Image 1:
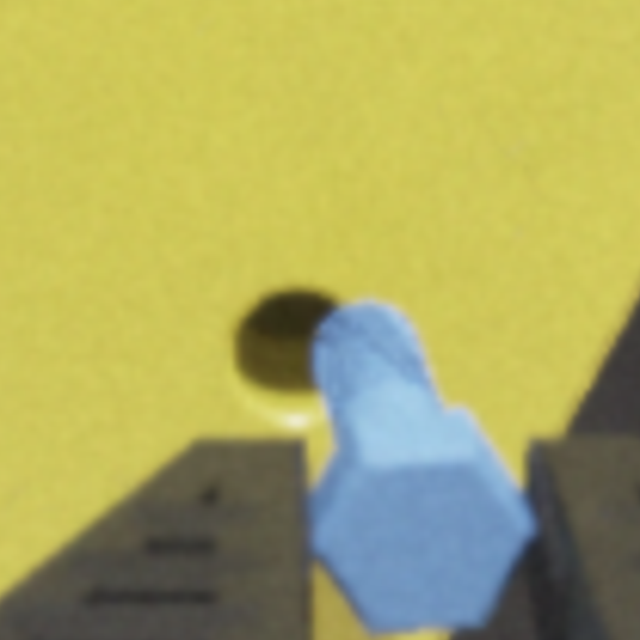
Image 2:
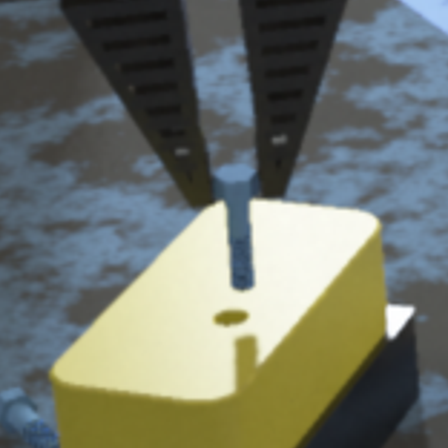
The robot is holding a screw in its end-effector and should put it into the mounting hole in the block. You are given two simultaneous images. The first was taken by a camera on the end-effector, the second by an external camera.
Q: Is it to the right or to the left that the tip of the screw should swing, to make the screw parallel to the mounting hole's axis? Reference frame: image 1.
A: right
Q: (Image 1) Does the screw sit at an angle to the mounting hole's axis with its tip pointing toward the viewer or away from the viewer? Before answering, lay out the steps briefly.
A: If it were straight, the screw would be seen about 17° from end-on
It's seen about 19° from end-on
Its tail end leans 19 - 17 = 2° away from the viewer, so its tip points toward the viewer
Final answer: toward
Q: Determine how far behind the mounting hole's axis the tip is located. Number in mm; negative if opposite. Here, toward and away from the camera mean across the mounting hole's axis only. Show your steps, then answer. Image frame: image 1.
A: Image 1: tip at [365, 351], mounting hole at [297, 355]
Image 2: tip at [243, 286], mounting hole at [230, 317]
Let g be the gap along the axis, d the offset away from image 1's camera, and s the offset to the right in image 1
s ≈ 3.8 mm
In image 1 it looks 0.3 mm out along the axis: 0.28 g + 0.96 d - 0.04 s = 0.3
In image 2 it looks 6.6 mm out along the axis: 0.88 g - 0.46 d + 0.07 s = 6.6
Solving: g = 6.5 mm, d = -1.4 mm
Final answer: -1.4
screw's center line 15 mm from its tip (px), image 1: [393, 443]
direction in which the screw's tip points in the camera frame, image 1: [-0.05, -0.30, 0.95]
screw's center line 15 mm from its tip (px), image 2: [239, 227]
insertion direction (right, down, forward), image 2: [0.06, 0.93, 0.37]
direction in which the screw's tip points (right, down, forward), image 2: [0.02, 0.92, 0.40]
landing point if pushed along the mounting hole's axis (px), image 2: [246, 311]
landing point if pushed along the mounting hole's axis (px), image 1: [358, 320]
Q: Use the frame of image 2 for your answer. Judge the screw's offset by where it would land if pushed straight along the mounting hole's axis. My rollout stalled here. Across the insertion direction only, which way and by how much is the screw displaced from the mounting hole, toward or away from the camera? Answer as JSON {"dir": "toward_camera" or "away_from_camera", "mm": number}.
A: {"dir": "away_from_camera", "mm": 2.0}
